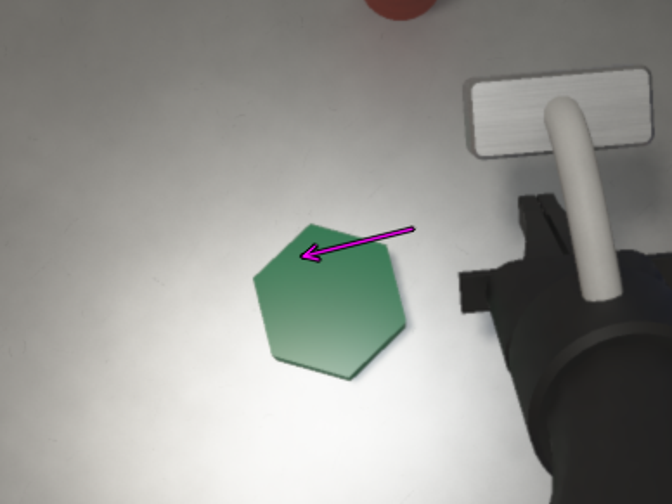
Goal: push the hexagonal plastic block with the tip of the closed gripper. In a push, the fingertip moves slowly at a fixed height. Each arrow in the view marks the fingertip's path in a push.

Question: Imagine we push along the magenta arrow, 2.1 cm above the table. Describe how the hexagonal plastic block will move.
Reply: It slides, and turns counterclockwise by about 40° (seen from above).
